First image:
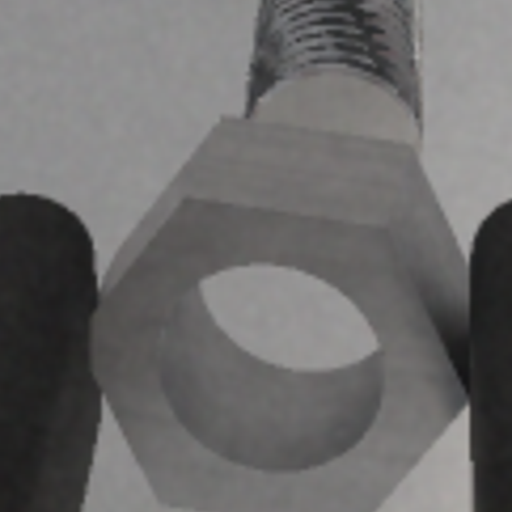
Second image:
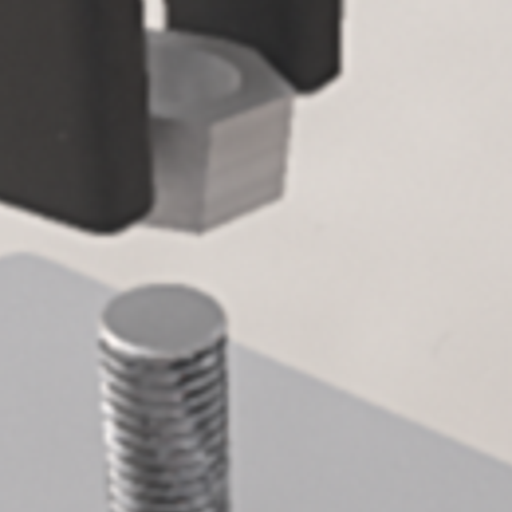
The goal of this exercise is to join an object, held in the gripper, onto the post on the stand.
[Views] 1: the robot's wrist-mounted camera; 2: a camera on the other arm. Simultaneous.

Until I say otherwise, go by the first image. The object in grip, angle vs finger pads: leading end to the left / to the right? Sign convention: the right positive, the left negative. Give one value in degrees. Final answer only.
7

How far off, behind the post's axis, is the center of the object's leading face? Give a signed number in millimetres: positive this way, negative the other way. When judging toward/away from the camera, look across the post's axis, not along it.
0.9

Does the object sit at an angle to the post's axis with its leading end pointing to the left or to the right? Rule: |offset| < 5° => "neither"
right

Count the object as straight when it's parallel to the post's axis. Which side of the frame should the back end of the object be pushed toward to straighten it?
Right
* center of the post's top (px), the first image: (332, 151)
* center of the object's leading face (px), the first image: (303, 274)
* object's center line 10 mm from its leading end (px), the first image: (271, 367)
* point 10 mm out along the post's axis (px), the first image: (327, 233)
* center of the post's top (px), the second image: (162, 315)
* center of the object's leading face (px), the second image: (158, 180)
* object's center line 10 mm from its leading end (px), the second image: (166, 74)
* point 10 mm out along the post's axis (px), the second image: (158, 221)
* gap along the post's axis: 13.2 mm
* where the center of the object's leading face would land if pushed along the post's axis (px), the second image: (163, 306)
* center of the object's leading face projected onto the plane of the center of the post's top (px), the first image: (311, 163)
